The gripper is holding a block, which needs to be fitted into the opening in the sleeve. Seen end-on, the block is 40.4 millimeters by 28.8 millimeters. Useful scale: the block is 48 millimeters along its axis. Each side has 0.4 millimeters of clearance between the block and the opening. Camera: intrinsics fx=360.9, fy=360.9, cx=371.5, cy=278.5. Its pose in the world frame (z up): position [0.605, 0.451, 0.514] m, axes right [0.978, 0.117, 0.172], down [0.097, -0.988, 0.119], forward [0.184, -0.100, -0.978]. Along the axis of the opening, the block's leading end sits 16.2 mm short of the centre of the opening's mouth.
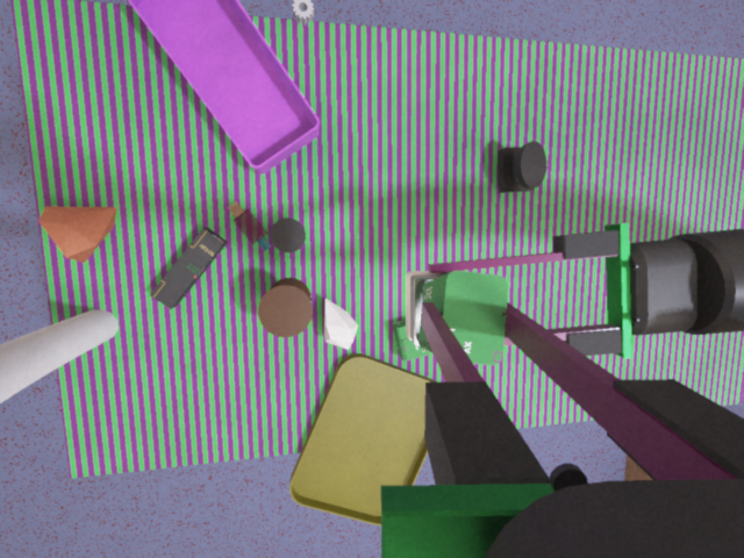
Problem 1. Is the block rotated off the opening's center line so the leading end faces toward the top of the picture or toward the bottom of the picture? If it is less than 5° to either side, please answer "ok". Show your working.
Leading end at (445, 317)
30 mm back along its center line: (462, 317)
If it were straight, that would be at (459, 329)
The difference has a component of 12.2 px toward the top of the picture
At about 1.98 px/mm, that's 12.2 / 1.98 = 6.2 mm
Its back end leans asin(6.2 / 30) = 12° that way, so its leading end points toward the bottom of the picture
So: down
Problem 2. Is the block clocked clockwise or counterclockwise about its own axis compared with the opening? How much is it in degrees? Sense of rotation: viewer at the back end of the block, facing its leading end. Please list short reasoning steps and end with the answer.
Across its leading end, its midline runs from (442, 352) to (448, 282)
Matched to the opening, that would run from (447, 352) to (443, 282)
So it's rolled about 8° clockwise
So: 8° clockwise
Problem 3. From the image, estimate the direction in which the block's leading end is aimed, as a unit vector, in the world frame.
[0.12, -0.21, -0.97]
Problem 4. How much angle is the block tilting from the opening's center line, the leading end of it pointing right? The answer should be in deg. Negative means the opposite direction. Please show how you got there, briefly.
Leading end at (445, 317)
30 mm back along its center line: (462, 317)
If it were straight, that would be at (459, 329)
The difference has a component of 3.1 px right
At about 2.0 px/mm, that's 3.1 / 2.0 = 1.6 mm
Its back end leans asin(1.6 / 30) = 3° that way, so its leading end points left
So: -3
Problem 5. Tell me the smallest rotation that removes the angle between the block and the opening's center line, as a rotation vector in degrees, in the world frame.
[12, -2, 2]
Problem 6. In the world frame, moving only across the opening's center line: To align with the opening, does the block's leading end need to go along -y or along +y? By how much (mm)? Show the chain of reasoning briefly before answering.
Move right ≈ -0.1 mm, along [0.98, 0.12, 0.15]
Move toward the bottom of the picture ≈ 0.1 mm, along [0.12, -0.99, 0.02]
y: -0.1 × 0.12 + 0.1 × -0.99 = -0.1 mm
So: 0.1 mm -y
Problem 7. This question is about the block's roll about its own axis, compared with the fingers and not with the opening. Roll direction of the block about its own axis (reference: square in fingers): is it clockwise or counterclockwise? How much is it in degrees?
7° clockwise
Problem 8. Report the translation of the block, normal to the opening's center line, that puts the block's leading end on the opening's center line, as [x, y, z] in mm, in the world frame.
[-0.1, -0.1, 0.0]
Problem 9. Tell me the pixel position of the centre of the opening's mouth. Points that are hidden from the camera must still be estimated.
(439, 312)
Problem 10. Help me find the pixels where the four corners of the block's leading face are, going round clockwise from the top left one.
(424, 279), (472, 285), (466, 355), (417, 349)
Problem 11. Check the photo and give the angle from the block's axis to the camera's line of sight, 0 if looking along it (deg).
16
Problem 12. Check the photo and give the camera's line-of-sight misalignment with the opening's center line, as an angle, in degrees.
16
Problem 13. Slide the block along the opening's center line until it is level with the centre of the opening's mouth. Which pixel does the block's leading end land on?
(439, 311)
